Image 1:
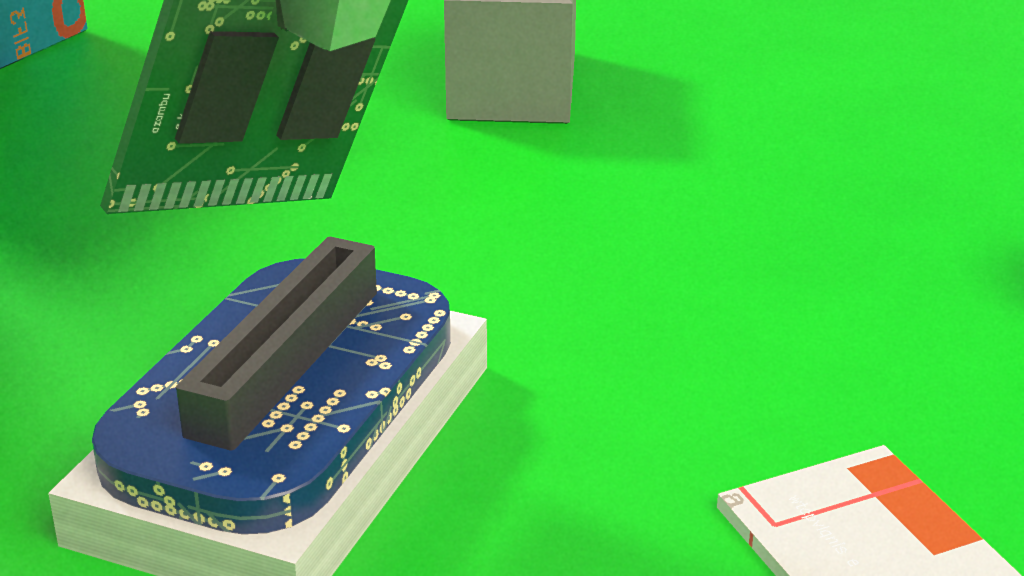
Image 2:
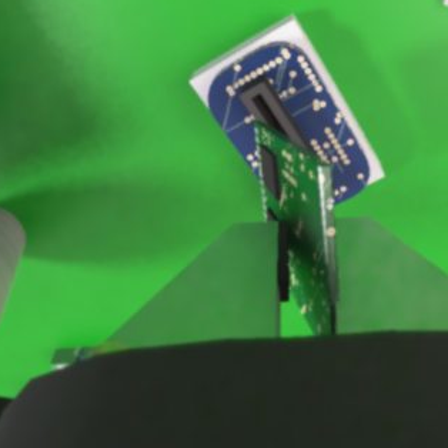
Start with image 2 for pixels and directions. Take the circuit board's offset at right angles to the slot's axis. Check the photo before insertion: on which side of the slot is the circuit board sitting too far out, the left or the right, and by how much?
The left, 6 mm
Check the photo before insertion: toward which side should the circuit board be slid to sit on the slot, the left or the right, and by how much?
The right, 6 mm
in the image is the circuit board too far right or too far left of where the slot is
too far left
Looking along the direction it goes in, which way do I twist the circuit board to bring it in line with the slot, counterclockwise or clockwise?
Twist it 27.2° counterclockwise.
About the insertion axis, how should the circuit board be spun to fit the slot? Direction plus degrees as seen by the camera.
CCW 27.2°
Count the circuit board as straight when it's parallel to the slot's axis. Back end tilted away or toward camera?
toward
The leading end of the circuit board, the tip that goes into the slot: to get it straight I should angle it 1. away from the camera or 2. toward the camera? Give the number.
2
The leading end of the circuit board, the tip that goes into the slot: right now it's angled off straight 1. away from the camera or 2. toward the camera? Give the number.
1
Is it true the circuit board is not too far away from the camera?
No
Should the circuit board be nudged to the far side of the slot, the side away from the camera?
No
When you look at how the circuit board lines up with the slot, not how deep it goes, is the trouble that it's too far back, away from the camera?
Yes
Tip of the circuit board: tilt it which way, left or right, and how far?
12.2° to the right
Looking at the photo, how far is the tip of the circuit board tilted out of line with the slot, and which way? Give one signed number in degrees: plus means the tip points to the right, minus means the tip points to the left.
-12.2°
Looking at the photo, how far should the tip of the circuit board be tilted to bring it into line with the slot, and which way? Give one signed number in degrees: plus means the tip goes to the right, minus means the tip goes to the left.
12.2°
